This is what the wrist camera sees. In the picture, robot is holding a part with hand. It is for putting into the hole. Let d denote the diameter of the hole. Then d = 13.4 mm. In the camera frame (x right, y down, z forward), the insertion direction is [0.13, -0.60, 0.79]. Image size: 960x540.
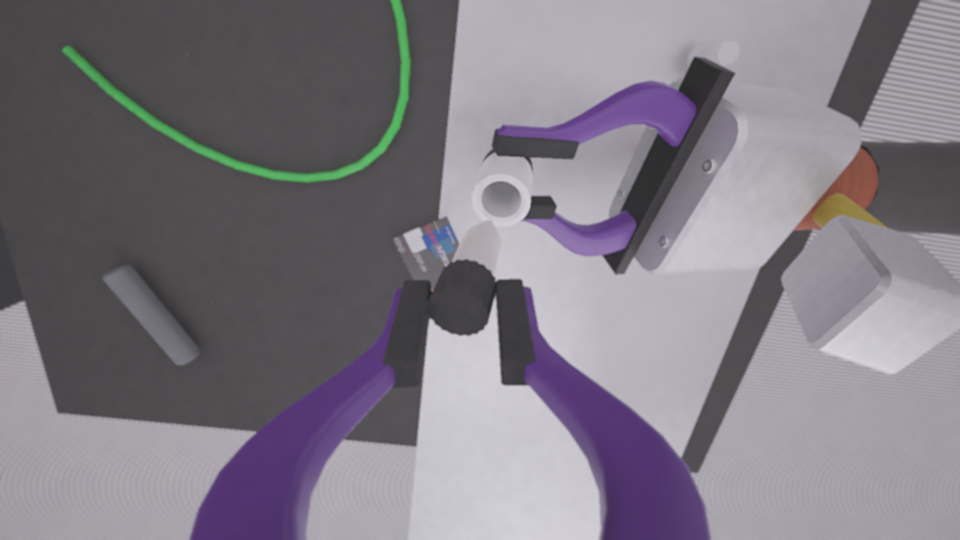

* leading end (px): (489, 224)
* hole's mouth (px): (500, 201)
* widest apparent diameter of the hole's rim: 41 px
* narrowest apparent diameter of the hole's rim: 37 px
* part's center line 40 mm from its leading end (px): (460, 306)
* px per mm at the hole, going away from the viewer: 2.7
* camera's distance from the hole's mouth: 13.5 cm
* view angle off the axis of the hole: 28°
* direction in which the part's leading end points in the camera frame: [0.19, -0.60, 0.78]
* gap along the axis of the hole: 5.7 mm
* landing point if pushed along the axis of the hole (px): (491, 215)
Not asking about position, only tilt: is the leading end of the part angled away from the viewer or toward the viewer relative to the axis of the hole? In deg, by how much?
toward, 1°
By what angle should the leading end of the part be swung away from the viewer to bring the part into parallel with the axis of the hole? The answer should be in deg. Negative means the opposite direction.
1
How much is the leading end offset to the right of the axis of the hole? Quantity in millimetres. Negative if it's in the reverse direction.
-2.2
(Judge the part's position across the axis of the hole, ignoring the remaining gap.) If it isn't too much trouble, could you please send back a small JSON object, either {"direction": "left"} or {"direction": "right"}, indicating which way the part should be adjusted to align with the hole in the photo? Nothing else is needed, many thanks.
{"direction": "right"}
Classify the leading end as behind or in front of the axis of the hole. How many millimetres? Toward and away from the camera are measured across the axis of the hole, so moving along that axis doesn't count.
behind, 5.8 mm
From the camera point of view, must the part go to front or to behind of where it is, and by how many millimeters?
To front, 5.8 mm
